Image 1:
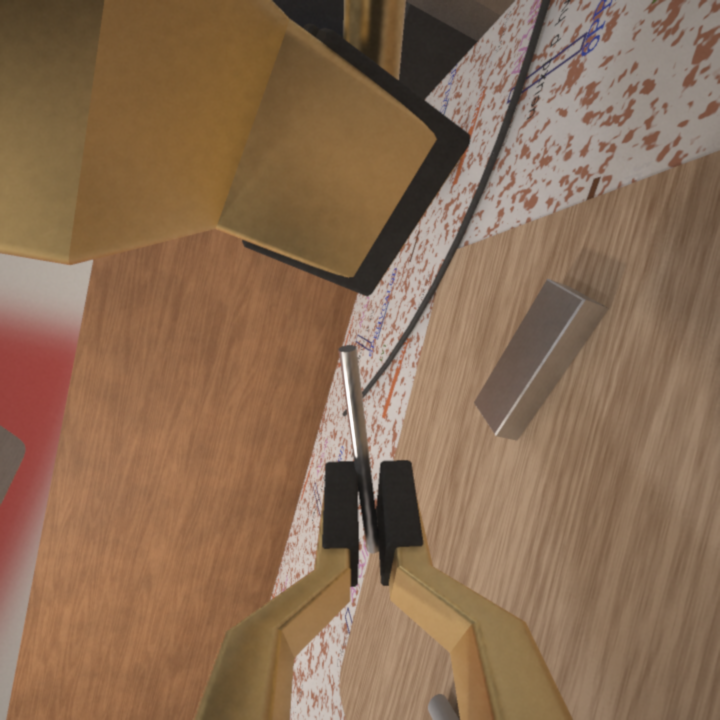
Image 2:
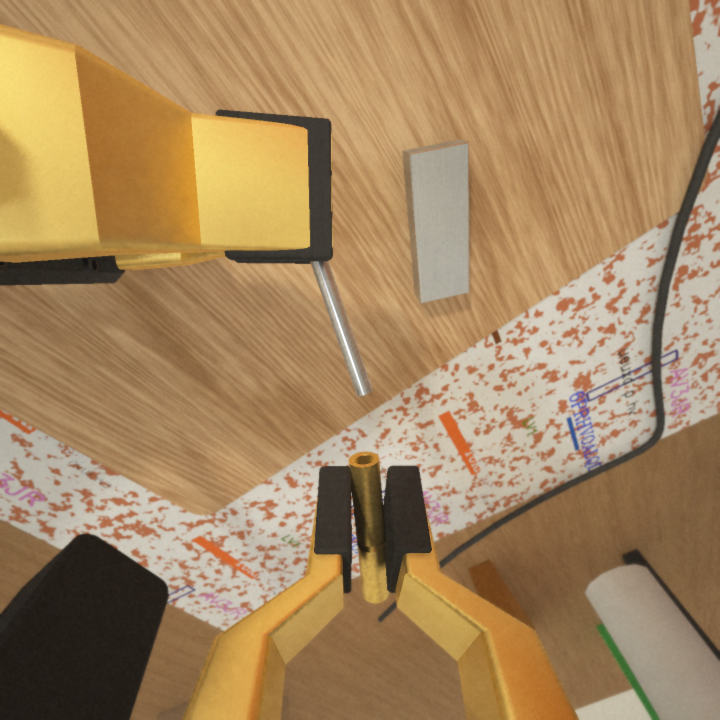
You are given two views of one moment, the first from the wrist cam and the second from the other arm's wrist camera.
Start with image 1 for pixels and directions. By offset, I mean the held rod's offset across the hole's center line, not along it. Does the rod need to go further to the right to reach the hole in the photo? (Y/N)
Y

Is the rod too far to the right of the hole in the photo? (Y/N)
N

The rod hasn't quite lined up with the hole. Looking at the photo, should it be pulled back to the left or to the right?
It should be pulled back to the right.

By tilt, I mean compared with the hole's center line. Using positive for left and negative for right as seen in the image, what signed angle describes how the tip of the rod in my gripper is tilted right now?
9°

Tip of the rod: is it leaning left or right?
Left.

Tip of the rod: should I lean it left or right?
Right.

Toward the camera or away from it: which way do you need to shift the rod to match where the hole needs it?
Toward

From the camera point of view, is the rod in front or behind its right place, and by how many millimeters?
Behind, 1 mm

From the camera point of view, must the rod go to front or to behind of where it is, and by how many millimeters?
To front, 1 mm

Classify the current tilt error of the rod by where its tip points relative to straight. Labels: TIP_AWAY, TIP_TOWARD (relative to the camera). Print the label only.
TIP_AWAY

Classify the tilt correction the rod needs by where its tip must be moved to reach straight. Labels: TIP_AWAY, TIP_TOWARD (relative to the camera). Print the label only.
TIP_TOWARD
